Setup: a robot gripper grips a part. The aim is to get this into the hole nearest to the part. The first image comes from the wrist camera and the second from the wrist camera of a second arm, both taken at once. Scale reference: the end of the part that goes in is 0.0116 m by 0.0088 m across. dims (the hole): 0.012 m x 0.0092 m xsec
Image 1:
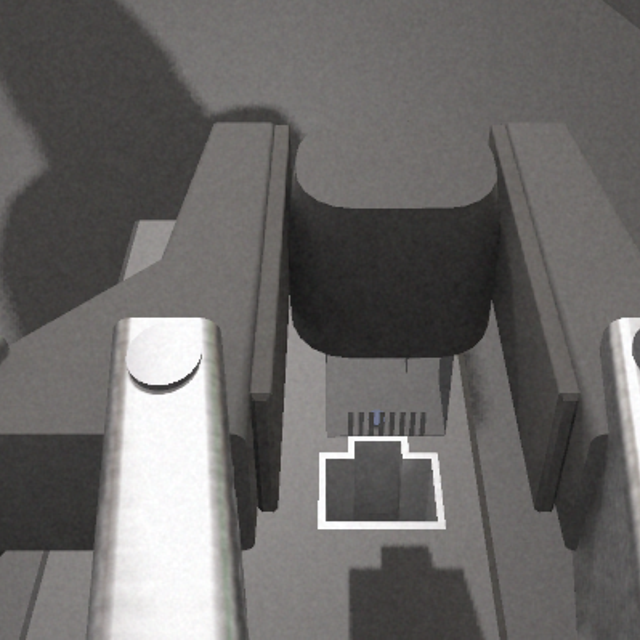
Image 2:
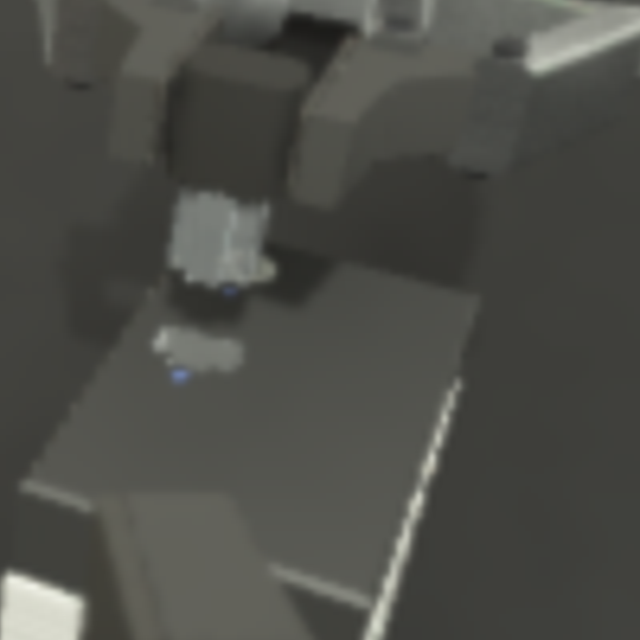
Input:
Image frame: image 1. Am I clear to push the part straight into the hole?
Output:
Yes. It's lined up and straight, so slide it straight in.
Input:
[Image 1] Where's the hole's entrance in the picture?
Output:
(380, 489)
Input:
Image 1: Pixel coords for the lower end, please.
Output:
(384, 407)
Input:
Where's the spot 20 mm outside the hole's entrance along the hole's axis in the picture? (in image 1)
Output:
(386, 372)
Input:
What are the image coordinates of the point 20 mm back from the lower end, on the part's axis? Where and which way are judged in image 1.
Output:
(390, 268)
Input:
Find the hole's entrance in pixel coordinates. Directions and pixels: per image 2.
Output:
(197, 347)
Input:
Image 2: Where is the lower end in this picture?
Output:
(212, 266)
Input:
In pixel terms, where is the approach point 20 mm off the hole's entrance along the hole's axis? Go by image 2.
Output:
(217, 236)
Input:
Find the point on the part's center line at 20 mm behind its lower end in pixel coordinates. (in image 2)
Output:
(234, 146)
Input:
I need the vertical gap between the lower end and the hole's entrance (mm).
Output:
14.7 mm
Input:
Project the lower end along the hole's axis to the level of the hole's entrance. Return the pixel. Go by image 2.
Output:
(198, 346)
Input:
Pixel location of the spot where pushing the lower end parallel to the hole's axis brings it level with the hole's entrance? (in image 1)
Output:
(380, 491)
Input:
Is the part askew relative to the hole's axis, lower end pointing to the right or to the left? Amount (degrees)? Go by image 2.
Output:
0°
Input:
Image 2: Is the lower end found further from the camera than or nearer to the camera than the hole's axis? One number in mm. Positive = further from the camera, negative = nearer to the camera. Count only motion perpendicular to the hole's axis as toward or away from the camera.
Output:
+0.1
